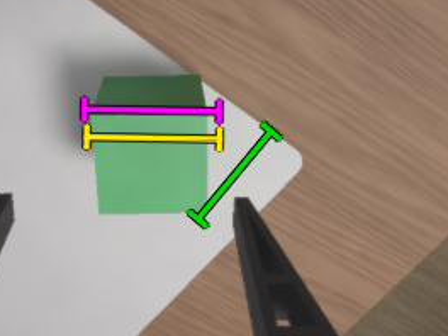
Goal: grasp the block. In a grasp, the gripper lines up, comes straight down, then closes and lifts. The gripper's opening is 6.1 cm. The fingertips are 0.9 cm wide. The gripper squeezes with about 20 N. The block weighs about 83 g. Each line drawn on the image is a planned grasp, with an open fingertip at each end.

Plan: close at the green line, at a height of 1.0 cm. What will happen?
The fingers miss it, and close on air.
